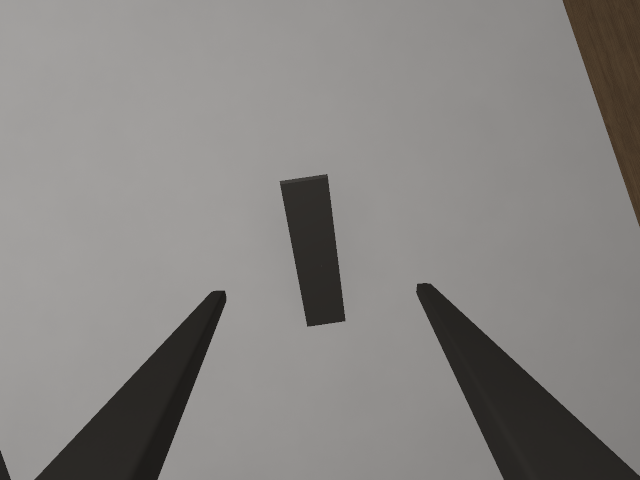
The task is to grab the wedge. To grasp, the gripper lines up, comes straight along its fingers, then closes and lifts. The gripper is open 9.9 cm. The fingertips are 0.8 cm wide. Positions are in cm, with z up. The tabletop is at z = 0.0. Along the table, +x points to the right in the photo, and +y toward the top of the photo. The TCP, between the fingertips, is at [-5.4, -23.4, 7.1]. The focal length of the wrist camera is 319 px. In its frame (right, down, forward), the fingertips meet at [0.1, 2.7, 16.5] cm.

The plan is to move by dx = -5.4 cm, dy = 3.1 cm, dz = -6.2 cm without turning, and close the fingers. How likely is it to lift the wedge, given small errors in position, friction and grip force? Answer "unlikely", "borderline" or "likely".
unlikely
